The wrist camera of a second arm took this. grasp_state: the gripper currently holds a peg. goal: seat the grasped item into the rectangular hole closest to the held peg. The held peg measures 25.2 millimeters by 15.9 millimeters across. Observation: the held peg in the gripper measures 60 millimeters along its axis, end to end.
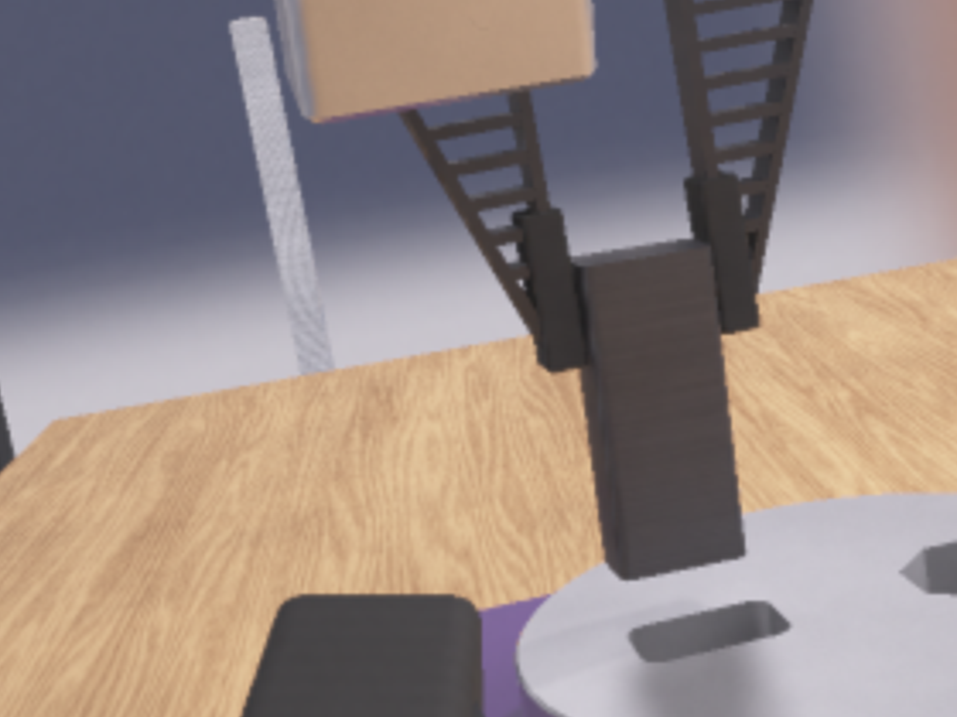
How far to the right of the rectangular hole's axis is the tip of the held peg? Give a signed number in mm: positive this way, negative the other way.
-4.0
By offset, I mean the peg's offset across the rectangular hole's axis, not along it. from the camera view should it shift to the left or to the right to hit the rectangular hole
to the right
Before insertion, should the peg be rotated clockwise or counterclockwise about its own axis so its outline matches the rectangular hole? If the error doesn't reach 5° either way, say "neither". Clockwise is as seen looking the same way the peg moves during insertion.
neither
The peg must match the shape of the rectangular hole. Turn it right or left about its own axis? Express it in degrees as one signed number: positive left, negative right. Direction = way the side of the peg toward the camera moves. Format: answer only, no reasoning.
2.4
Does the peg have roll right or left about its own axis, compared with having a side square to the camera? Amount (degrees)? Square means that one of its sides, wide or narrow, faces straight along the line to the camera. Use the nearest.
14.7° right
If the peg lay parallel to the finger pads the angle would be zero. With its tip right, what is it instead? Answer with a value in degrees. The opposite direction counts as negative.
-2.5
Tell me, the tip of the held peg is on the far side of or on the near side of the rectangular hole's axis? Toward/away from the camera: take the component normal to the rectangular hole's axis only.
far side
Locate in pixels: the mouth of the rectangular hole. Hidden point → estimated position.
[707, 630]
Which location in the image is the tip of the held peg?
[674, 557]
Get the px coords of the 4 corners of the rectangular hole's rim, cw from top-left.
[622, 630], [764, 597], [797, 630], [645, 666]
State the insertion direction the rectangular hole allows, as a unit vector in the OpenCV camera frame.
[0.16, 0.97, 0.19]
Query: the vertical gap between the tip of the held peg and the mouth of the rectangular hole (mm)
11.0
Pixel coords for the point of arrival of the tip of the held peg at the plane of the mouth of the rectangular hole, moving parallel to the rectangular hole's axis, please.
[683, 611]
